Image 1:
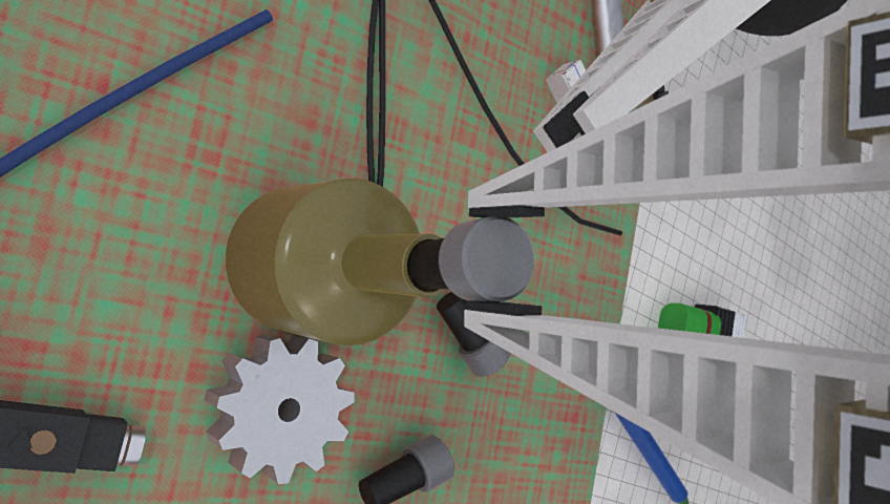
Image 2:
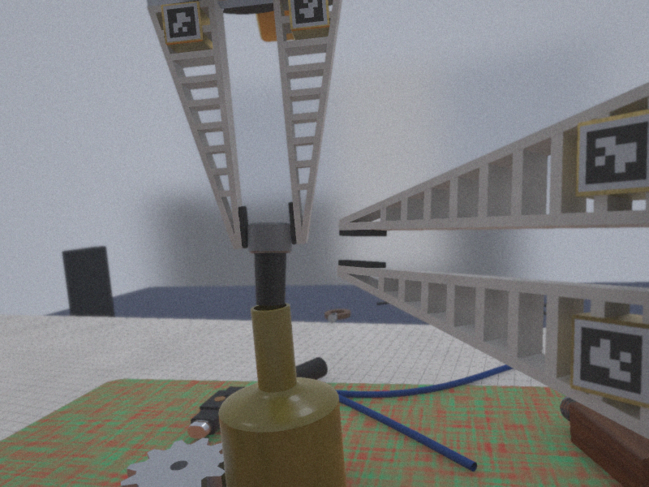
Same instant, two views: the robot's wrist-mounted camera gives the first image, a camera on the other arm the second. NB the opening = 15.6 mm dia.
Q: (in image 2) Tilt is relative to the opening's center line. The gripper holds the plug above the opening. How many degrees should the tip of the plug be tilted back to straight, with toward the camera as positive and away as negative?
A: -6°

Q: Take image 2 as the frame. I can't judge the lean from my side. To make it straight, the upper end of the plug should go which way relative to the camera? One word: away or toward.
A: toward

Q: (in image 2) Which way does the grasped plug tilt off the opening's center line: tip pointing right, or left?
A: left

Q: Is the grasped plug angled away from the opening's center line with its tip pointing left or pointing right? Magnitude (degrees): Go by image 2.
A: left, 5°
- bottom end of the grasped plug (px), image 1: (431, 265)
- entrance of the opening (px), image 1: (429, 265)
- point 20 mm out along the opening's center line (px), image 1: (471, 267)
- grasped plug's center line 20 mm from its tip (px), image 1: (465, 261)
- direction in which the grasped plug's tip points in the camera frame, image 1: [-0.47, 0.06, 0.88]
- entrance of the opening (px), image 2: (270, 306)
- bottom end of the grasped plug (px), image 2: (270, 304)
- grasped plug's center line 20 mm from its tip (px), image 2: (270, 261)
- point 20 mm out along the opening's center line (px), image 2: (266, 264)
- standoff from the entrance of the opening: 1 mm
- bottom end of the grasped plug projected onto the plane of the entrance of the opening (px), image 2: (270, 306)
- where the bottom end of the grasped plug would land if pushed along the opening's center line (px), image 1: (429, 264)
